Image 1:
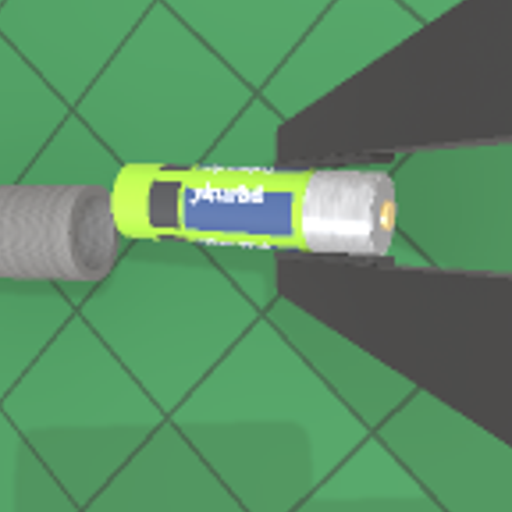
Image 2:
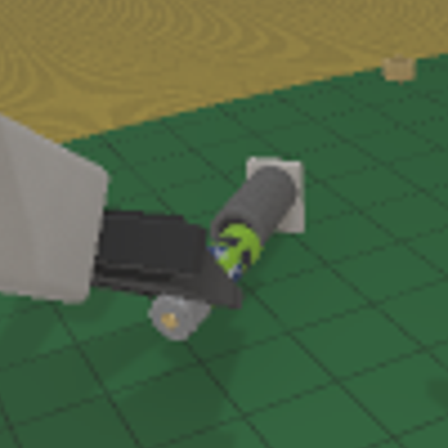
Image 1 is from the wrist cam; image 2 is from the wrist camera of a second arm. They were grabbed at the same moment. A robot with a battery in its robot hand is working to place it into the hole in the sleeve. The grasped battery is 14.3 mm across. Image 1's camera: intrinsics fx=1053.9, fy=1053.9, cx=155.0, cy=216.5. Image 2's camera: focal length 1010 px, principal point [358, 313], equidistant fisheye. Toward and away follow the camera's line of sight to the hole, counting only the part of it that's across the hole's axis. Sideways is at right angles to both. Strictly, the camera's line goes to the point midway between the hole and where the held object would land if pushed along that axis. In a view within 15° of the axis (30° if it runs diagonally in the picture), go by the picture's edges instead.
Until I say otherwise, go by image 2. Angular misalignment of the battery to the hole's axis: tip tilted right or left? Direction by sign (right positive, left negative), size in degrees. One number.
3
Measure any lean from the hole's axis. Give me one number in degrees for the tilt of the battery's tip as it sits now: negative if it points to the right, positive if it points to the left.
-3°
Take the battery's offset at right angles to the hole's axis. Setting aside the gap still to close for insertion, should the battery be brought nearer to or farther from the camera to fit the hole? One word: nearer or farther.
farther
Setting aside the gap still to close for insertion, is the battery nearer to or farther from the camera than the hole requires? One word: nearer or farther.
nearer
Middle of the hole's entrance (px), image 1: [95, 232]
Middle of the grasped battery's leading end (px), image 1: [130, 199]
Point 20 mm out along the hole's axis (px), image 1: [184, 233]
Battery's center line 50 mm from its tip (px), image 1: [383, 215]
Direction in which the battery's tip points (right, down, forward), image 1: [-0.86, -0.06, 0.50]
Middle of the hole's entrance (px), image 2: [235, 235]
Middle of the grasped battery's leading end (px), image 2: [242, 243]
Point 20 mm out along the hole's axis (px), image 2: [213, 264]
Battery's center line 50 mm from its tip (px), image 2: [170, 319]
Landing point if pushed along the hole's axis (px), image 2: [252, 230]
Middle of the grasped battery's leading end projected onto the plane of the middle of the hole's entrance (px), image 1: [87, 200]
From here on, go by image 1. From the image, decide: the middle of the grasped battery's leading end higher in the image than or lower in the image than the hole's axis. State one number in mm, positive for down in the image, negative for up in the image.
-6
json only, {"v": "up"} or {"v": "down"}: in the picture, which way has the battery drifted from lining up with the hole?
{"v": "up"}
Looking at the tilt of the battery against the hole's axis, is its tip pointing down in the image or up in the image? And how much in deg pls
Up, 3°
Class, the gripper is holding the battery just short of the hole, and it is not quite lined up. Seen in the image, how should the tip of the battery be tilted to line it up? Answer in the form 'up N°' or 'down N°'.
down 3°
